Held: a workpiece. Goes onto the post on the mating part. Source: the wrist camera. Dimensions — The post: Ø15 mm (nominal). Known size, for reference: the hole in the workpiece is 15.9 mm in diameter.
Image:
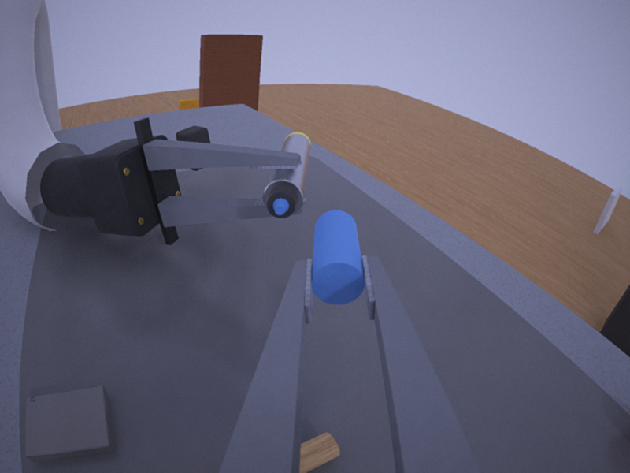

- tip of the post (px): (279, 210)
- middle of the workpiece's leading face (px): (335, 228)
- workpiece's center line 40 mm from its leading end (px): (338, 280)
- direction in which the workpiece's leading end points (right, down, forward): [0.03, -0.50, 0.87]
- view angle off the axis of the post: 26°
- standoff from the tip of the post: 0.3 mm
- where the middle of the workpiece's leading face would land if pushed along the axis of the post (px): (335, 228)
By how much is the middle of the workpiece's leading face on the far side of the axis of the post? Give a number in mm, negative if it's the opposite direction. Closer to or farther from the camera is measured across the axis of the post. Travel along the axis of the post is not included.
6.5
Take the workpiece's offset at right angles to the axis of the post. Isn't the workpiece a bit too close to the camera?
No
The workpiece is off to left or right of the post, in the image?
Right
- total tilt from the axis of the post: 1°
